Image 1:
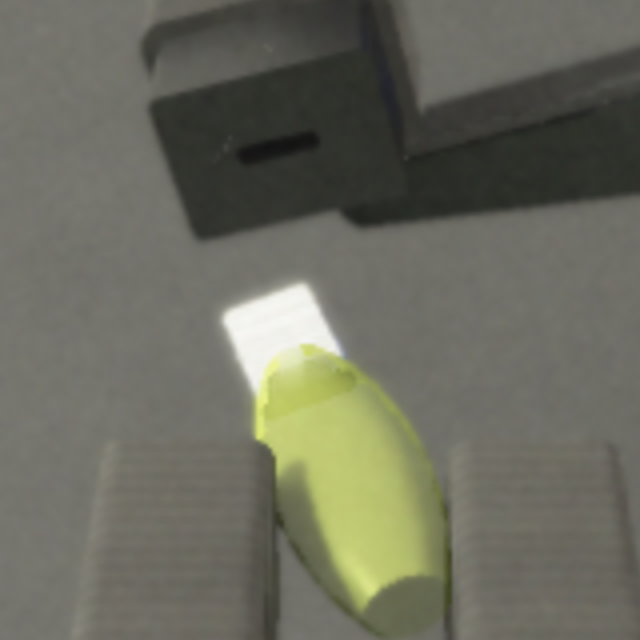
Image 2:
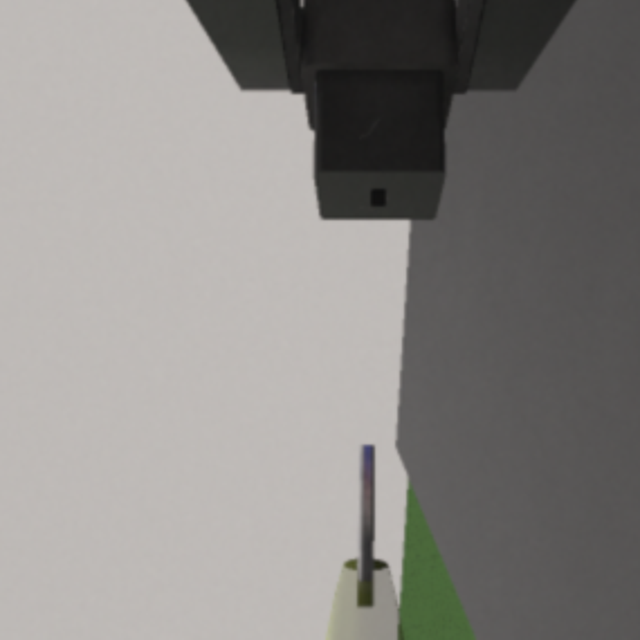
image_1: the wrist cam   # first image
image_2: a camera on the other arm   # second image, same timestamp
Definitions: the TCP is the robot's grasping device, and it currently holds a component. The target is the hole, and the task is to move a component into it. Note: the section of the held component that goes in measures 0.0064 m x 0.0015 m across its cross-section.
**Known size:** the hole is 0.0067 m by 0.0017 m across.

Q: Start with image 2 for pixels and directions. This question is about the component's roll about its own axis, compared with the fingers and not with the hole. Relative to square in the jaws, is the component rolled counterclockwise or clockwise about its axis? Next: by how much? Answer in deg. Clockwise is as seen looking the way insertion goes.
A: 16 degrees counterclockwise
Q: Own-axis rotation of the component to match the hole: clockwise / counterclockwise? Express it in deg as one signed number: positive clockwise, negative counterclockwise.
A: 0
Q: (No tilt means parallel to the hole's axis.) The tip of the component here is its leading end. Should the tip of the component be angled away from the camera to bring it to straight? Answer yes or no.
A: no
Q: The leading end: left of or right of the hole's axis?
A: Left
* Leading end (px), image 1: [267, 306]
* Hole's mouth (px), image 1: [278, 148]
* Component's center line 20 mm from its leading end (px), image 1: [334, 450]
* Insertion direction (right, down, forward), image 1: [0.00, -0.63, 0.78]
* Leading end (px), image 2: [367, 454]
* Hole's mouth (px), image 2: [378, 197]
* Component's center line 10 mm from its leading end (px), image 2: [366, 564]
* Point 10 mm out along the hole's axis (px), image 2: [379, 291]
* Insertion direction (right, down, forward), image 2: [0.00, -0.93, 0.37]
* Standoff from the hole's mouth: 26 mm
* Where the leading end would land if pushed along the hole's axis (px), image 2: [367, 196]
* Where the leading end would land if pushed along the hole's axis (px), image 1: [279, 133]
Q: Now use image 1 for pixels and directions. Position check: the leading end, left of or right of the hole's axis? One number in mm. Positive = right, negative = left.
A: 0
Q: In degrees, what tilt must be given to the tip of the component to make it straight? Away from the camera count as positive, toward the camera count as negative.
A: -6°
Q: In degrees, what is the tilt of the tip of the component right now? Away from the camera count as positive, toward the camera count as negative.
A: +6°
